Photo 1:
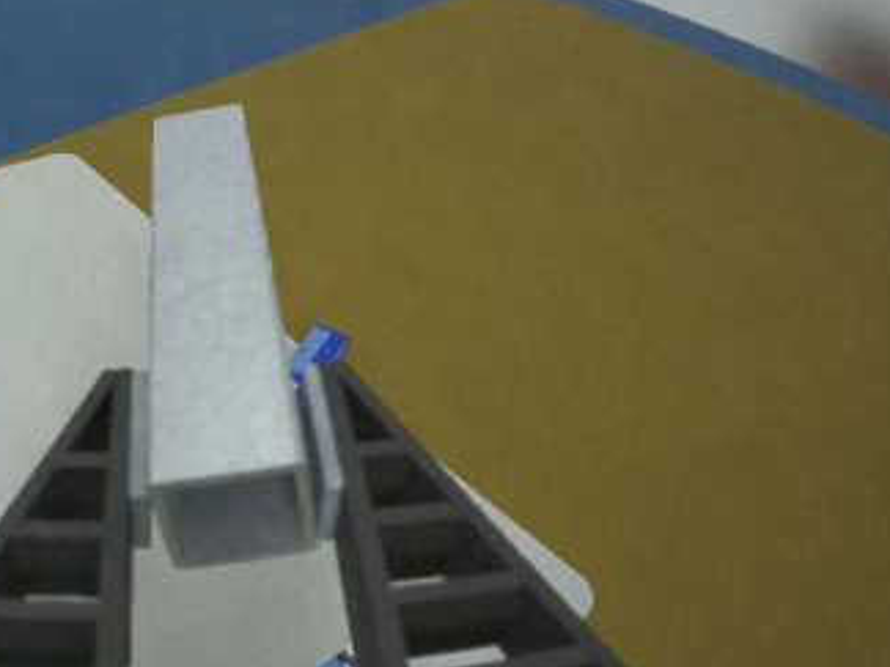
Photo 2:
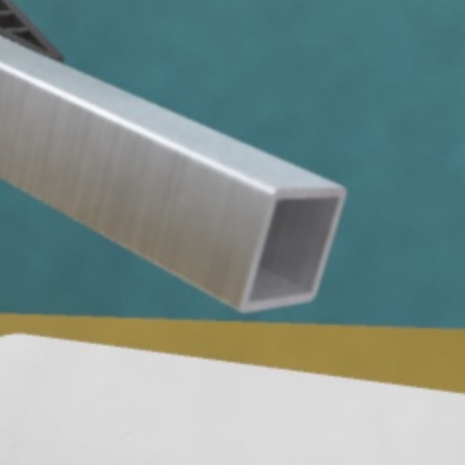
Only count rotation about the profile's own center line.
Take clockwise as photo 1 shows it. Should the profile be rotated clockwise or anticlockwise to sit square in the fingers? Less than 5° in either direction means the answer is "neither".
Clockwise
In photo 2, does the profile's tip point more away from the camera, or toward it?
Toward
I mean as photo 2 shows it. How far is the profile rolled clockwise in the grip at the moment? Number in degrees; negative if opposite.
10
